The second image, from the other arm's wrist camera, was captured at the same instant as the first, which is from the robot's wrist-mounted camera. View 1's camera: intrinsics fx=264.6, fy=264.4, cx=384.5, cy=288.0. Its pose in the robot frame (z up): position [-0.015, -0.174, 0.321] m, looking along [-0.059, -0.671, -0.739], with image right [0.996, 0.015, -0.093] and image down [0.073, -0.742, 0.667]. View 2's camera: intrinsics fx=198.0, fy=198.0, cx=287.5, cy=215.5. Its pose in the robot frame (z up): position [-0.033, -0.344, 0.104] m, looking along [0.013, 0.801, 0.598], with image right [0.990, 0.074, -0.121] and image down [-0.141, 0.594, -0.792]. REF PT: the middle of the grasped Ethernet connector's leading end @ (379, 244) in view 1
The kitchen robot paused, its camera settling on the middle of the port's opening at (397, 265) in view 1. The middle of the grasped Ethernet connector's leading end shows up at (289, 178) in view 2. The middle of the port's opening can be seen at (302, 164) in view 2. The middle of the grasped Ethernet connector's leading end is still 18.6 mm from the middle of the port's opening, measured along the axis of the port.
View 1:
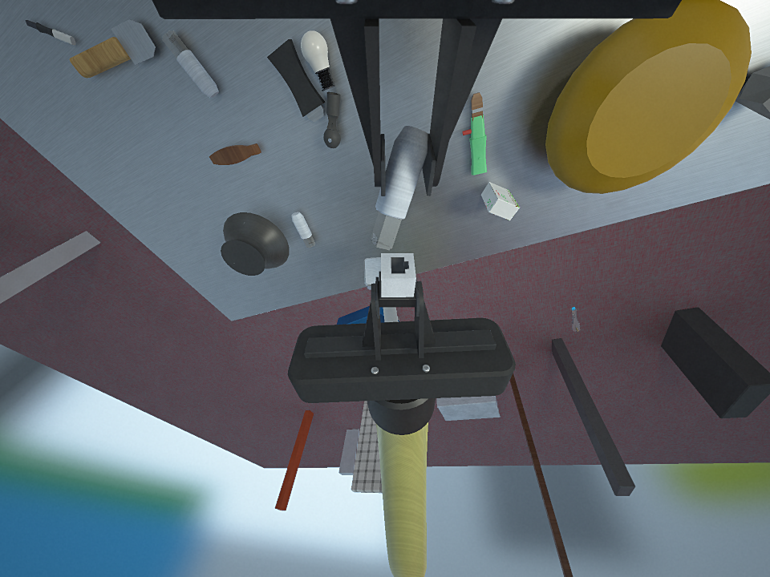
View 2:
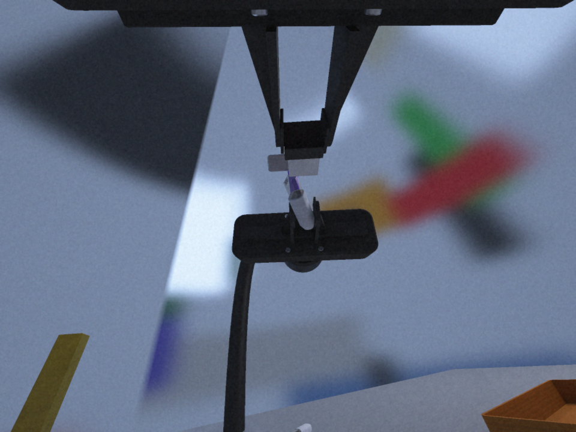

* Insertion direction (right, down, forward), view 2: [-0.05, -0.46, -0.88]

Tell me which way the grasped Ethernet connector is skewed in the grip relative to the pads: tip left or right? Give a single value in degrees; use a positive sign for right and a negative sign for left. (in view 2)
-18
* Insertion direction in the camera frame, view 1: [0.00, 0.63, 0.78]

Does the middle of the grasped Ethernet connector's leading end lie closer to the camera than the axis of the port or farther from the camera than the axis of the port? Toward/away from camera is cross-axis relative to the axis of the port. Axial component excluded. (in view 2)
Farther
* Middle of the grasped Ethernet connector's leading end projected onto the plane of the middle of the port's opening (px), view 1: (380, 271)
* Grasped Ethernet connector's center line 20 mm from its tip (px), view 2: (298, 199)

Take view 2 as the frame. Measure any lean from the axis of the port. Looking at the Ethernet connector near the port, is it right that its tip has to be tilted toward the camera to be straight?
Yes

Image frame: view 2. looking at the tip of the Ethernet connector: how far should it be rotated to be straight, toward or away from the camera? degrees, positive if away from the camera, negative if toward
-26°
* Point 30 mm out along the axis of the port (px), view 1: (400, 218)
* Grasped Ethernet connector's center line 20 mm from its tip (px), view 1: (393, 202)

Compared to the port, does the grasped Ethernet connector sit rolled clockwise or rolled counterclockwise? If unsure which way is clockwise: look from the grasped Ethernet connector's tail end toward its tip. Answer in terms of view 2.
Counterclockwise
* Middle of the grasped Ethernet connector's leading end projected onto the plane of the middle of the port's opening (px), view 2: (287, 160)
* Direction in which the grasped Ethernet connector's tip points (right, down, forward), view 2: [-0.36, -0.75, -0.55]
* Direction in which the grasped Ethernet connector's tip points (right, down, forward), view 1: [-0.30, 0.87, 0.39]

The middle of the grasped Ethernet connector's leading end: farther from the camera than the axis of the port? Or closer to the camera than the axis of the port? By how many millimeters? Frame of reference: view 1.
4.9 mm closer

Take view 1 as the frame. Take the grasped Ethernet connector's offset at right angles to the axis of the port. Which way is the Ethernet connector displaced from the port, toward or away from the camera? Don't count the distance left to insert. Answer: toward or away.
toward
